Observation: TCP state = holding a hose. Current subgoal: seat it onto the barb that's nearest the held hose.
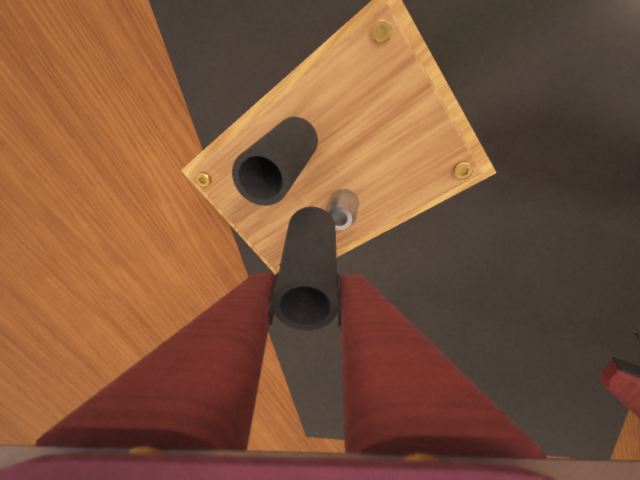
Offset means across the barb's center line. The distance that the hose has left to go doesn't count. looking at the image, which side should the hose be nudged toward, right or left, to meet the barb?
right

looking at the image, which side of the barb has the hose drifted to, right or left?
left

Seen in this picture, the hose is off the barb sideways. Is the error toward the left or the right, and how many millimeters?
Toward the left, 8 mm

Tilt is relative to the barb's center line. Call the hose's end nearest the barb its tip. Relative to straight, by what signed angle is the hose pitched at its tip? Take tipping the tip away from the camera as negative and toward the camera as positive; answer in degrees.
-3°

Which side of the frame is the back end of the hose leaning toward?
Right

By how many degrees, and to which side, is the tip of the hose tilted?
9° to the left

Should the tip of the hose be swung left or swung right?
It should be swung right.
